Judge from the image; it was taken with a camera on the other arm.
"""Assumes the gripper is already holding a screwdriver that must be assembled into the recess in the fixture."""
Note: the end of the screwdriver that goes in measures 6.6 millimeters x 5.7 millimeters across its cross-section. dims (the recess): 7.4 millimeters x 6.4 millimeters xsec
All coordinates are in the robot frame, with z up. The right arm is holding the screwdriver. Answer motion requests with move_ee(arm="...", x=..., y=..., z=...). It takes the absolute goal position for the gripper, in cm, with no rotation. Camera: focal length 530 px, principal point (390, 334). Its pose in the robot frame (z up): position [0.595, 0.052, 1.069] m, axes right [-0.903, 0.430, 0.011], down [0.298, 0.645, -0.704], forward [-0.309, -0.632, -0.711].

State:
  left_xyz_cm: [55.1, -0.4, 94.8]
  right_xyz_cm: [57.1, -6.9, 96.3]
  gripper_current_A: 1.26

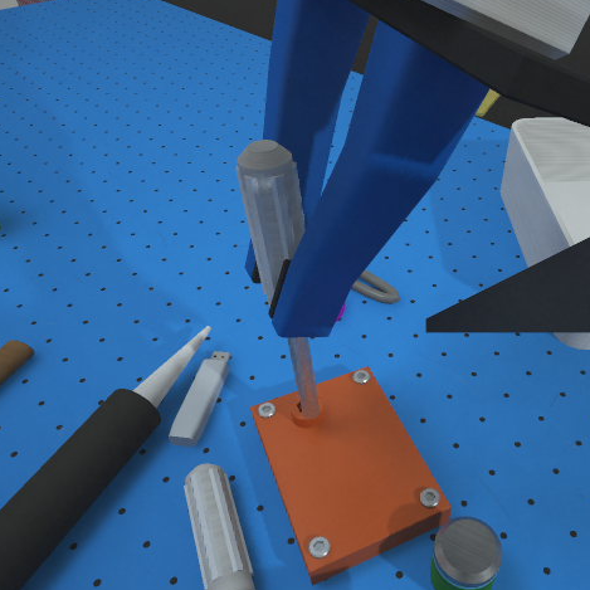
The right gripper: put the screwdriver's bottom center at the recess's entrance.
move_ee(arm="right", x=57.1, y=-7.6, z=96.0)
